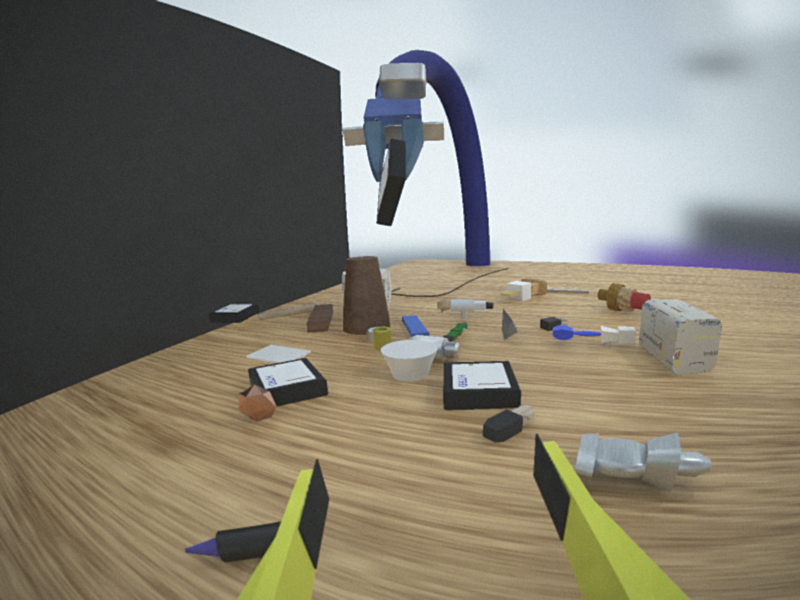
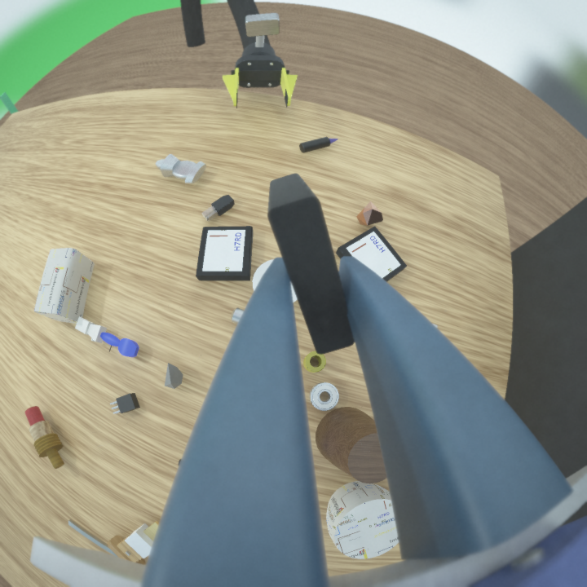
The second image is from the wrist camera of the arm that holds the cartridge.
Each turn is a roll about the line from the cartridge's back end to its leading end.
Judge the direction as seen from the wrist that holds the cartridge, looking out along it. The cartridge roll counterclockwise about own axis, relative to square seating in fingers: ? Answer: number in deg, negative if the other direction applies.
17

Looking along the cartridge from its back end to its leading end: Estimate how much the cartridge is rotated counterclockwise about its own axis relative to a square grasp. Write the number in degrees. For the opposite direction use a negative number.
17
